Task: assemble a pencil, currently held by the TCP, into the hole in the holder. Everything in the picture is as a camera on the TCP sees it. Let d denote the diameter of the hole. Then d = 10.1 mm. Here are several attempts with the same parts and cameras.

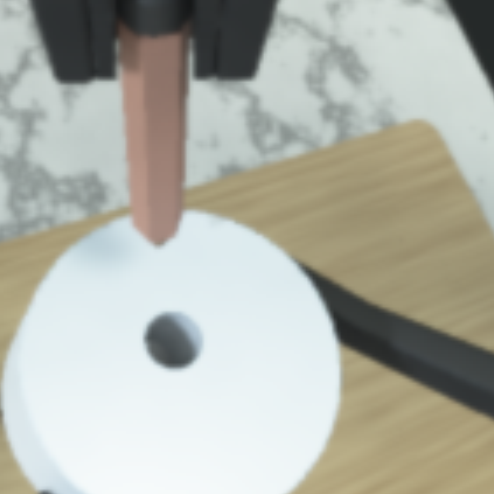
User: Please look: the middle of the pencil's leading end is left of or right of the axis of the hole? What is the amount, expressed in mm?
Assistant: left, 4.8 mm
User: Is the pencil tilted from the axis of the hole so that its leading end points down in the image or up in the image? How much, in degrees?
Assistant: down, 1.2°
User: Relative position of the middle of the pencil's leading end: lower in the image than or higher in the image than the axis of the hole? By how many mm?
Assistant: higher, 13.2 mm
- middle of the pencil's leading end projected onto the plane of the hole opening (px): [146, 262]
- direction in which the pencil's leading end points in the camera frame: [-0.01, 0.45, 0.89]

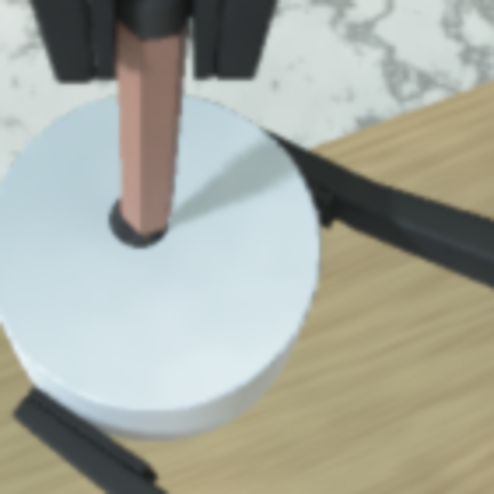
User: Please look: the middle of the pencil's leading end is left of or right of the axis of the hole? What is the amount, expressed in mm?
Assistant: right, 1.0 mm
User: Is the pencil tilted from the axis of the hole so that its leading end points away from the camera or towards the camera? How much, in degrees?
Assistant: away, 1.2°
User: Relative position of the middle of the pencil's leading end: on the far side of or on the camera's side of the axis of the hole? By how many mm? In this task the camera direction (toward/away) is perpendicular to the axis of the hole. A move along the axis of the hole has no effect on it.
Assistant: camera's side, 2.8 mm
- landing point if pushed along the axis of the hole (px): [146, 235]
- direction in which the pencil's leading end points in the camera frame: [-0.03, 0.43, 0.90]
